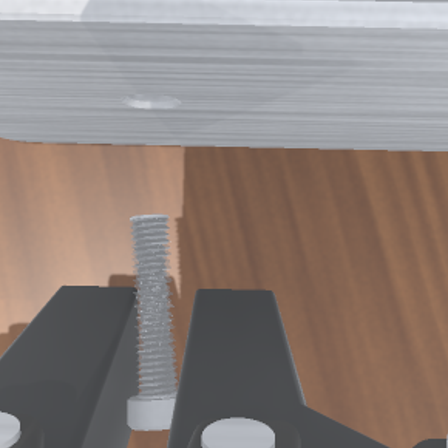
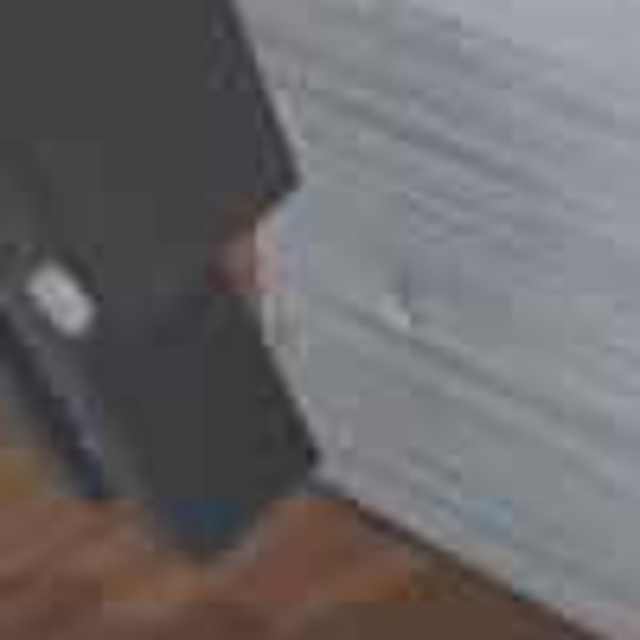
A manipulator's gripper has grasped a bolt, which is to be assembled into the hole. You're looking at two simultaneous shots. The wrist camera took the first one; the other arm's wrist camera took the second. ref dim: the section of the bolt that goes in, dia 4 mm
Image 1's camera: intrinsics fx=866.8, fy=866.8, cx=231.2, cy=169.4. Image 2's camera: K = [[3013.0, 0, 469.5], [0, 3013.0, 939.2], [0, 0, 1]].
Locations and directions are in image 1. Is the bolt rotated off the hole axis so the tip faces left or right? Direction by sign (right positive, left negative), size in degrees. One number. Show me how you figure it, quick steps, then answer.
Tip at [149, 216]
20 mm back along its center line: [160, 425]
If it were straight, that would be at [140, 426]
The difference has a component of 19.3 px right
At about 10.58 px/mm, that's 19.3 / 10.58 = 1.8 mm
Its rear end leans asin(1.8 / 20) = 5° that way, so its tip points left
So: -5
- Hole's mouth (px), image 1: [151, 101]
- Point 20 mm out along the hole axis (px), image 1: [143, 301]
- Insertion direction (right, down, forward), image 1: [0.02, -0.98, 0.17]
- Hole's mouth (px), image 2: [406, 299]
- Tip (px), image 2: [294, 339]
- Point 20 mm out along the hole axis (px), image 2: [208, 375]
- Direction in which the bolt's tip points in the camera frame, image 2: [0.71, -0.47, 0.53]
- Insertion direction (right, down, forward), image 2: [0.77, -0.41, 0.49]
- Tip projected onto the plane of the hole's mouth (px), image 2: [408, 295]
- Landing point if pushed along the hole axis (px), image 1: [153, 100]
